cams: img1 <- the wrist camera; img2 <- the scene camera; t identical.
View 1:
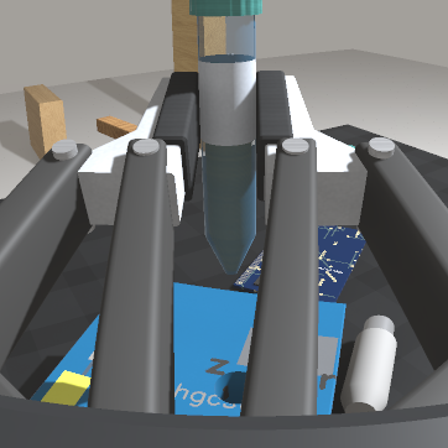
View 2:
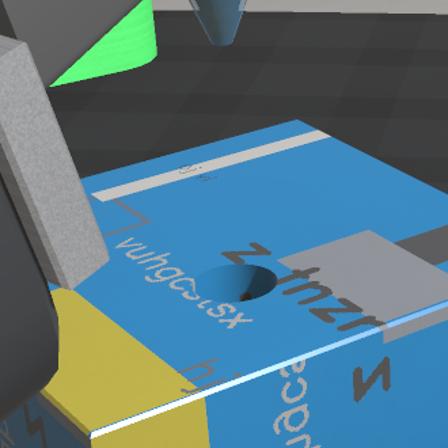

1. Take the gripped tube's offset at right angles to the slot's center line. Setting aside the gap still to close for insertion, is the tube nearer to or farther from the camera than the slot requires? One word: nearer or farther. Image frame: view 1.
farther

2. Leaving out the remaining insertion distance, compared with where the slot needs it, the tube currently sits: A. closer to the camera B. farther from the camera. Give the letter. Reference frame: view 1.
B

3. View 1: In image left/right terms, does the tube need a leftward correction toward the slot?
No
